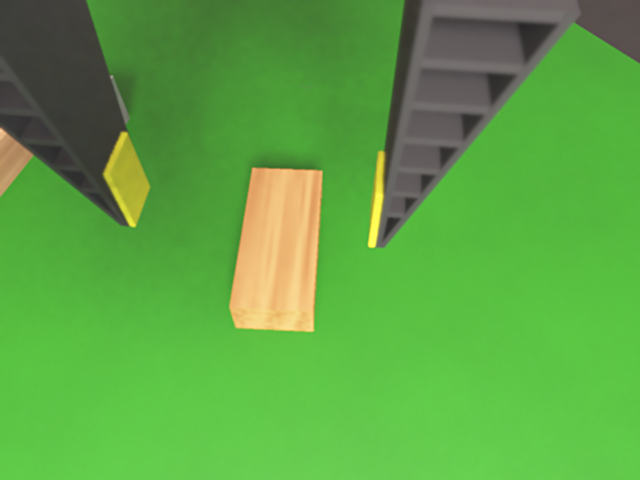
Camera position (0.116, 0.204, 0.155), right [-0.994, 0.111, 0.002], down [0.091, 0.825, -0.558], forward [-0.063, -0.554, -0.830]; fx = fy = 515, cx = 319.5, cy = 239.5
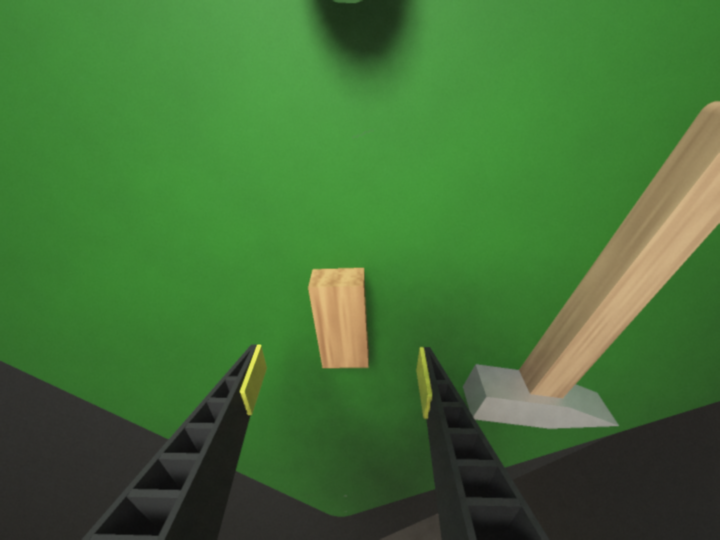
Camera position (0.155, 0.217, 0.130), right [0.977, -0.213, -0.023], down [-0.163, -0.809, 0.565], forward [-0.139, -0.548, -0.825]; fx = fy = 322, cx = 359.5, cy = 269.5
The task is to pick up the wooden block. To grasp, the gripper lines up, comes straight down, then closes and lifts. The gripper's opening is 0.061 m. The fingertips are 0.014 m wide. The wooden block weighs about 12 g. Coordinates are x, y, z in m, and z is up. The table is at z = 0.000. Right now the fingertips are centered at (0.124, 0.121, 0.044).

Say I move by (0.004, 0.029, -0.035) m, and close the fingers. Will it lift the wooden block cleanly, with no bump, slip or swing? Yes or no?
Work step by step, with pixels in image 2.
Open fingertips: (268, 247) and (408, 248)
Their height above the table: 0.009 m
Way in: clear.
Between the pads: nothing. They close 0.010 m to the side of it.
Answer: No

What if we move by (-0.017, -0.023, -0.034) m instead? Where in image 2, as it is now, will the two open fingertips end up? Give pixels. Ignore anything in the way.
(268, 338) and (382, 340)

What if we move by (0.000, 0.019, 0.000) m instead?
(244, 321) and (411, 323)
